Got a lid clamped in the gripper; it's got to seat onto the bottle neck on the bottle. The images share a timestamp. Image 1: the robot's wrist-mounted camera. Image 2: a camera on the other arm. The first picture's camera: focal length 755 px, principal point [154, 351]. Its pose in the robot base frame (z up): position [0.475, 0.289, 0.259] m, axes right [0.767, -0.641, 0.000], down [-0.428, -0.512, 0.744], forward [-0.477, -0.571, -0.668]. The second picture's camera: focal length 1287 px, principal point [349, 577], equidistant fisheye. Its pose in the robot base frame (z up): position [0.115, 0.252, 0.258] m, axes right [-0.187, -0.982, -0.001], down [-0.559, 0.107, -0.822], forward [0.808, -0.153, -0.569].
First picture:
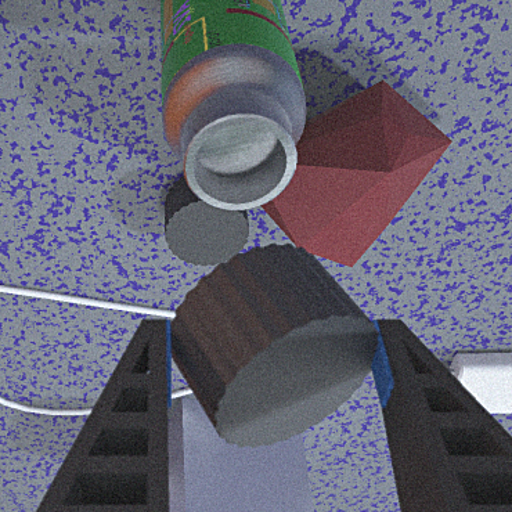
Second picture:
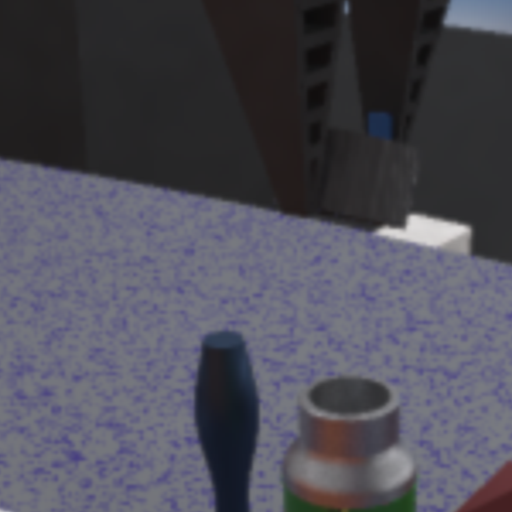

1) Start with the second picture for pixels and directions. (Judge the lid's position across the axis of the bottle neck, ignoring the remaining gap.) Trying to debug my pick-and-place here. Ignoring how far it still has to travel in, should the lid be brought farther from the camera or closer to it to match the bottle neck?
Farther
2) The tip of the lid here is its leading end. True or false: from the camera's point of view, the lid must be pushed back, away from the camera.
True
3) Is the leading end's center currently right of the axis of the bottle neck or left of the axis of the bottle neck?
Left
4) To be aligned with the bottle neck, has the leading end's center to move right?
Yes
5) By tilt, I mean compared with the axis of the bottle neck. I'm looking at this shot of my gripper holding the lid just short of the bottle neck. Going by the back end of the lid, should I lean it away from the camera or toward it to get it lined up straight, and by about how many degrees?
Toward the camera, 21°
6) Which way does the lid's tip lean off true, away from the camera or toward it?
Toward
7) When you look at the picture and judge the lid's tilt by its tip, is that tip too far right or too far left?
The tip is too far left.
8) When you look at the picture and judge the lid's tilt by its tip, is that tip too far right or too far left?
The tip is too far left.
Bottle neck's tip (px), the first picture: [239, 166]
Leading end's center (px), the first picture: [245, 313]
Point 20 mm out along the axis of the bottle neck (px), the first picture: [246, 217]
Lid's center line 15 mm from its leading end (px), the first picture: [284, 366]
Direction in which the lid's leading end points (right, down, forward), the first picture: [-0.41, -0.69, 0.60]
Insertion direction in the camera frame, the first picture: [0.00, -0.74, 0.67]
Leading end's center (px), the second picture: [339, 215]
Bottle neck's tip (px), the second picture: [349, 395]
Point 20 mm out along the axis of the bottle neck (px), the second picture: [349, 327]
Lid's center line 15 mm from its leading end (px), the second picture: [351, 158]
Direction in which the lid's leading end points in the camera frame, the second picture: [-0.21, 0.95, 0.23]
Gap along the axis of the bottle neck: 52 mm
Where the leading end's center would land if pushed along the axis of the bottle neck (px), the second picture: [340, 398]
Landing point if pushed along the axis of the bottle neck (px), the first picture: [228, 161]
